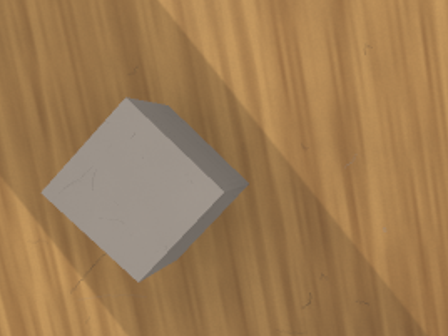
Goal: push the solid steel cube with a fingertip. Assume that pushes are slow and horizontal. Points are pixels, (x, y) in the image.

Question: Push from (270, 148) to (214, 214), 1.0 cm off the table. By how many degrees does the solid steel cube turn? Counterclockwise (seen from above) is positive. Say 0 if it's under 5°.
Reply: -42
